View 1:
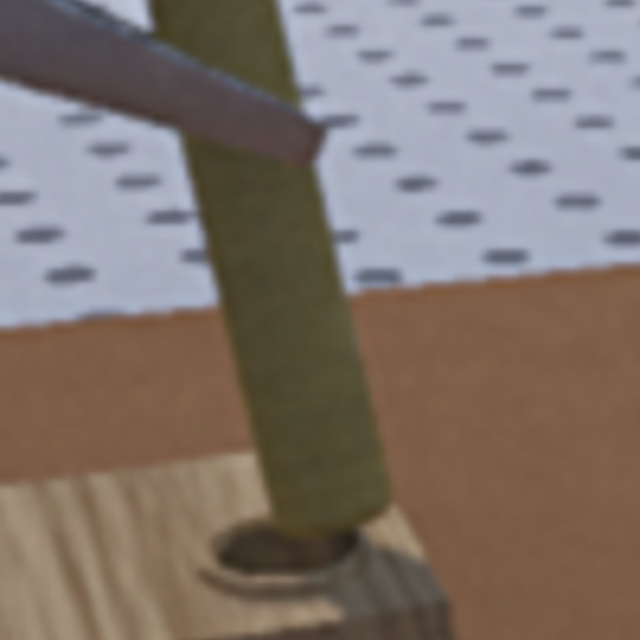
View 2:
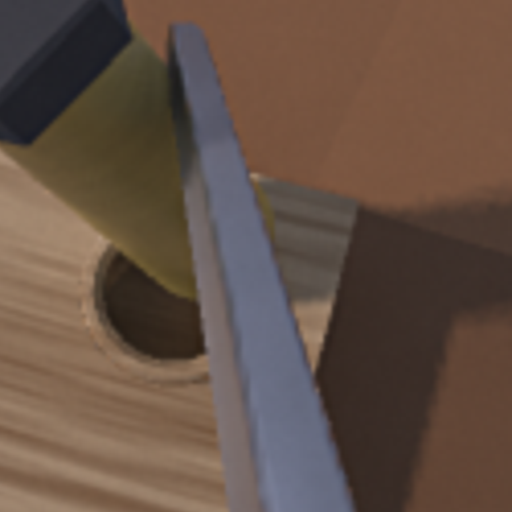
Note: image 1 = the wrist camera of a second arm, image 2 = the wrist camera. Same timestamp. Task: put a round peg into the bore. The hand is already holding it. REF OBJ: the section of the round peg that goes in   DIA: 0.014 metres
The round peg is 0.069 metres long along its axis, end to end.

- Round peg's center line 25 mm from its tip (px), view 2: (144, 167)
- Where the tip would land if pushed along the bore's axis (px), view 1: (338, 543)
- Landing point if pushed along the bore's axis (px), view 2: (208, 241)
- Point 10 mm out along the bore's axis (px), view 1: (275, 463)
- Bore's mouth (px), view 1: (283, 544)
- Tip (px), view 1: (336, 524)
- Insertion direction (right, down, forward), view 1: [-0.02, 0.89, 0.45]
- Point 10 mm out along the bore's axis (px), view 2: (181, 265)
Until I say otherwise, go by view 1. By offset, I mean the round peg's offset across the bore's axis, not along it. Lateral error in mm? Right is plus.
6.1 mm
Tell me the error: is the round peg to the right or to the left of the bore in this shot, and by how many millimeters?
To the right, 6.1 millimeters
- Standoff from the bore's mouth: 2.3 mm
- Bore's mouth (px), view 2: (175, 289)
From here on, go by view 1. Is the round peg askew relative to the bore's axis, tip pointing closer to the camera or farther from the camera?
Closer
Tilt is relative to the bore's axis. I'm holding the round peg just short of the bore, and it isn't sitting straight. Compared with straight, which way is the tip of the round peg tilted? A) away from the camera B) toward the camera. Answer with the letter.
B
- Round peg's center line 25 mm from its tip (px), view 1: (285, 307)
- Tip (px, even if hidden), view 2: (210, 235)
